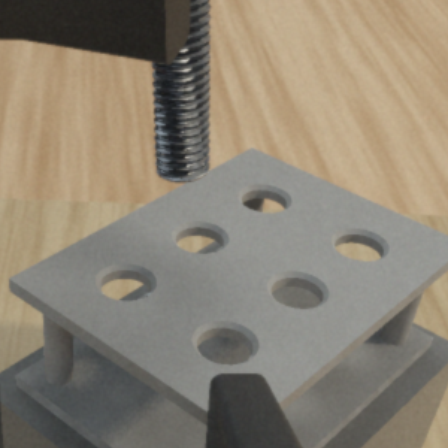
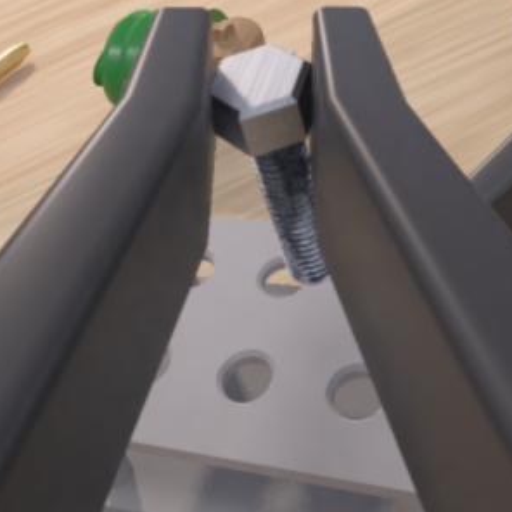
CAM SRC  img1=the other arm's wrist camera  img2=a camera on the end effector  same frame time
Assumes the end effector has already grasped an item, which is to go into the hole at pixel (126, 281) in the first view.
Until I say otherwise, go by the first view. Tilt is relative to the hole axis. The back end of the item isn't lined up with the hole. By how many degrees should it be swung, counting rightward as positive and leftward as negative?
+6°
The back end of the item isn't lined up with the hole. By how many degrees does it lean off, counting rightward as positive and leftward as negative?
-6°
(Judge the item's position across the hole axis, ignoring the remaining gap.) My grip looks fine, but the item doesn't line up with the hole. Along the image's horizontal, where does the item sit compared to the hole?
To the right of it.
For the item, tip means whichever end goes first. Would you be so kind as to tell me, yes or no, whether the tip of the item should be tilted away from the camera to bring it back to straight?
Yes
